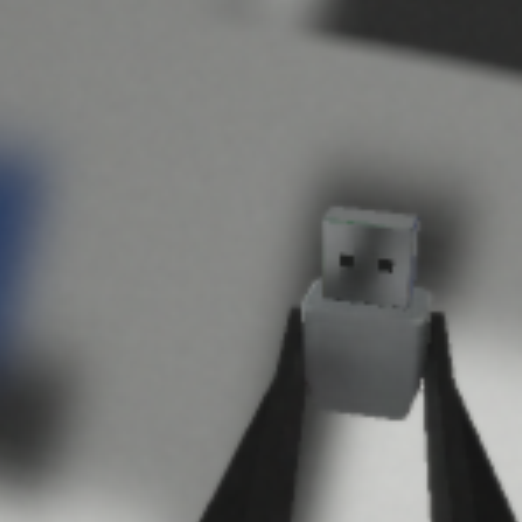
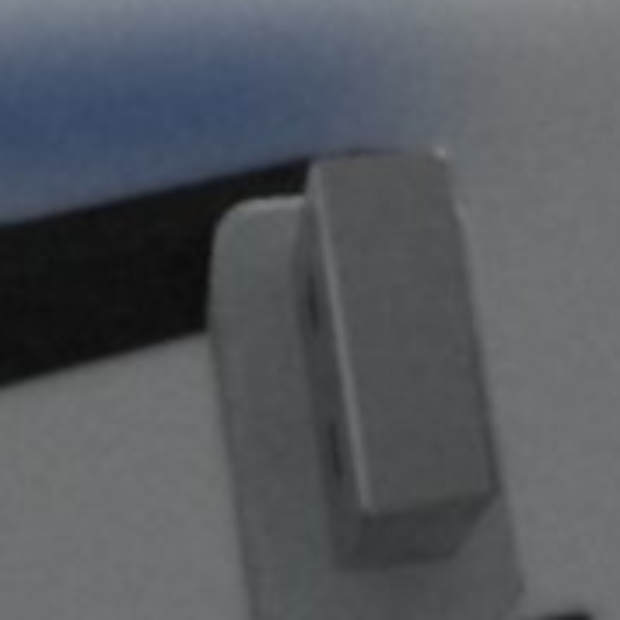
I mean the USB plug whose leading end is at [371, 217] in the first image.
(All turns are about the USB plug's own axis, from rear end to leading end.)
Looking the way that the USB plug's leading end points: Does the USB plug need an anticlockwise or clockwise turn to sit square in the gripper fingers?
Clockwise
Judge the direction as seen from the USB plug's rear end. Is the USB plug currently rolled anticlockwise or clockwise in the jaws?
Anticlockwise
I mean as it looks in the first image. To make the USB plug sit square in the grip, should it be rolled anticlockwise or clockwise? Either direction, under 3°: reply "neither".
Anticlockwise
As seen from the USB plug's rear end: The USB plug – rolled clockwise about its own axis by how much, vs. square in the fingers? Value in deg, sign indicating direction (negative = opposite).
-10.0
